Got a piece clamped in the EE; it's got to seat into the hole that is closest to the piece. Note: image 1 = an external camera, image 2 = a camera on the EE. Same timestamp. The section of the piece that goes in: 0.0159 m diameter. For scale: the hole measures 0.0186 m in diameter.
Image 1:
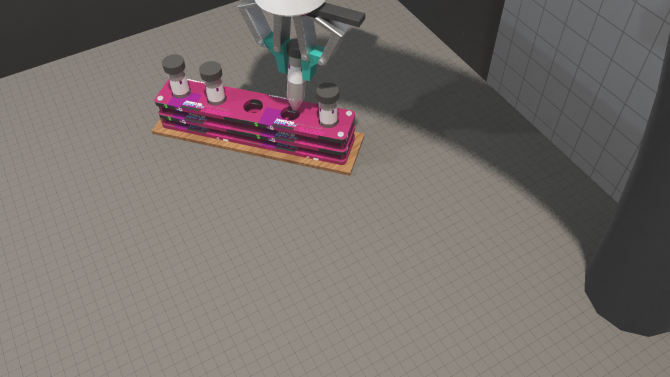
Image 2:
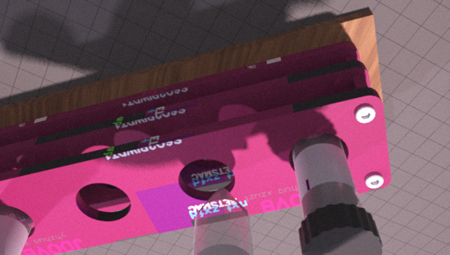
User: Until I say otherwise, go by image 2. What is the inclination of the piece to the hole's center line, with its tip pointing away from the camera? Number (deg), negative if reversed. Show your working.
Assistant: Tip at [222, 193]
20 mm back along its center line: [222, 235]
If it were straight, that would be at [221, 244]
The difference has a component of 8.3 px closer to the camera
At about 2.38 px/mm, that's 8.3 / 2.38 = 3.5 mm
Its tail end leans asin(3.5 / 20) = 10° that way, so its tip points farther from the camera
So: 10
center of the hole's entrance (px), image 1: [290, 113]
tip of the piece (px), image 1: [295, 109]
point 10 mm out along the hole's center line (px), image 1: [289, 105]
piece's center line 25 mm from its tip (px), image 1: [296, 86]
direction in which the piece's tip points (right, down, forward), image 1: [-0.09, 0.73, 0.68]
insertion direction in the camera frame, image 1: [0.02, 0.63, 0.78]
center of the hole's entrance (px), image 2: [206, 180]
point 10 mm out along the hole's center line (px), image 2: [205, 203]
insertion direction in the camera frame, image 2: [0.00, -0.60, 0.80]
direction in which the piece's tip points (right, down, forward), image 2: [-0.01, -0.45, 0.89]
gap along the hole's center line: 6.7 mm
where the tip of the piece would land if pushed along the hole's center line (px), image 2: [222, 178]
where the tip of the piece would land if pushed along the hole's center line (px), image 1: [295, 114]
